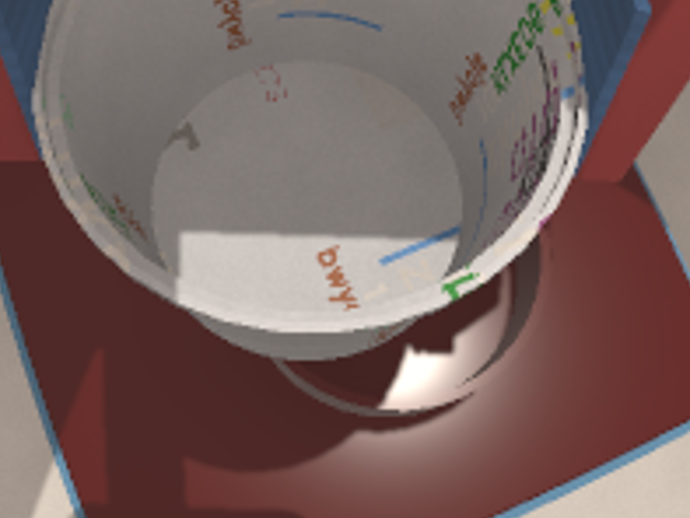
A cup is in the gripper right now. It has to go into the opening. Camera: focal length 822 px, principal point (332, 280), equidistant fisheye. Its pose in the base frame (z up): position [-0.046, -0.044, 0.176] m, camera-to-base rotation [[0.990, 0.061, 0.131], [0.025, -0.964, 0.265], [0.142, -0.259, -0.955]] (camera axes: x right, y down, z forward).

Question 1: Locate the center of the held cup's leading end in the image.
(307, 199)
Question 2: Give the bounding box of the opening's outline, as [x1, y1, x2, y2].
[246, 112, 540, 399]
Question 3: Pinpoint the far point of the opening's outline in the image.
(422, 116)
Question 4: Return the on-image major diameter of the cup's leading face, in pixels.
320 px
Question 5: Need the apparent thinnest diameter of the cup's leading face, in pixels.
299 px
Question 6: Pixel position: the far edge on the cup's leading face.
(340, 62)
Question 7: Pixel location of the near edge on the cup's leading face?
(270, 356)
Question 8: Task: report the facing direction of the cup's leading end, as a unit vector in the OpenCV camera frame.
[-0.04, 0.25, 0.97]
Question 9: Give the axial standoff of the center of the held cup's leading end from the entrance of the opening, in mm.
22.6 mm
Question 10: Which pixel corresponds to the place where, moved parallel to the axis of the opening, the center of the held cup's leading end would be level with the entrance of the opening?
(306, 238)
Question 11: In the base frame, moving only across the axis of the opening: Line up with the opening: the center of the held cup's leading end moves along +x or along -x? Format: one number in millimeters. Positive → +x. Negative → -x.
16.6
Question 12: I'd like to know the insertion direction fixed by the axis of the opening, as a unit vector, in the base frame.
[0.11, 0.05, -0.99]
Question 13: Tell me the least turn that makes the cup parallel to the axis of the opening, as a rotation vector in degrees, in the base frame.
[2, 0, 0]
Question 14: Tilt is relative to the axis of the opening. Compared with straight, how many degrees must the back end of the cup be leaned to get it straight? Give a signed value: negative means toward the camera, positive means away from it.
-2°
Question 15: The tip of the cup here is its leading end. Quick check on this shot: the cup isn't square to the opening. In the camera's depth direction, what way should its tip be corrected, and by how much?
Away from the camera, 2°
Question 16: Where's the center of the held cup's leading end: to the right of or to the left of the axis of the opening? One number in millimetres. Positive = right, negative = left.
-16.7
